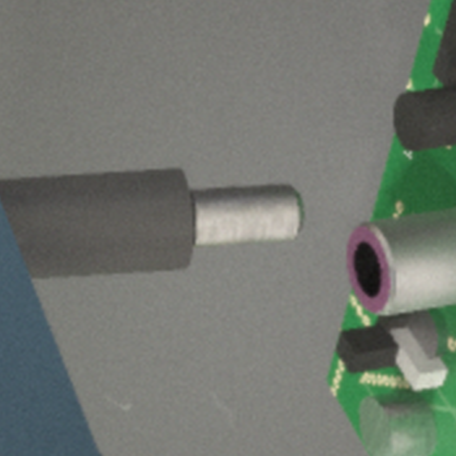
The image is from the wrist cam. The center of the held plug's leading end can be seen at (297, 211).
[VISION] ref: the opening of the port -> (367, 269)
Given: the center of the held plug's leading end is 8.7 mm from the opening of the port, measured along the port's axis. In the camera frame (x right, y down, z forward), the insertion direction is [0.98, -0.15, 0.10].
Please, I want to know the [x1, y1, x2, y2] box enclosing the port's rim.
[353, 241, 382, 297]

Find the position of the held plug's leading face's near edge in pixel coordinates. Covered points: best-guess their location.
(304, 209)

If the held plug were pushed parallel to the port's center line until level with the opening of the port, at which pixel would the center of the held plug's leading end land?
(384, 198)

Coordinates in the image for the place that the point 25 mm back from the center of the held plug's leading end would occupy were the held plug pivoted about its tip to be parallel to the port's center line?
(40, 251)

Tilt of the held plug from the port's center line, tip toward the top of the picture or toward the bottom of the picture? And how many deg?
down, 5°

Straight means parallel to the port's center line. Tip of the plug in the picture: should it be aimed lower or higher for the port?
higher

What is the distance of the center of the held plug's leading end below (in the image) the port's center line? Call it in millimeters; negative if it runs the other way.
-6.6

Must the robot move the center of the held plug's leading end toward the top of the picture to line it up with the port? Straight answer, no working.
no

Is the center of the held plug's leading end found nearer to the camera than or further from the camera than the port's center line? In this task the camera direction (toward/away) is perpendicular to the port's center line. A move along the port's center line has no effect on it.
nearer

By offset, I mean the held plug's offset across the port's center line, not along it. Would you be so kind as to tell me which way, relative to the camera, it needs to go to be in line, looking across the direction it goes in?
Away from the camera

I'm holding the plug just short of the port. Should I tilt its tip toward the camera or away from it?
Away from the camera.

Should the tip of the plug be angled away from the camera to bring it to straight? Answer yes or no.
yes

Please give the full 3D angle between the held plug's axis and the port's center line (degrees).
8°
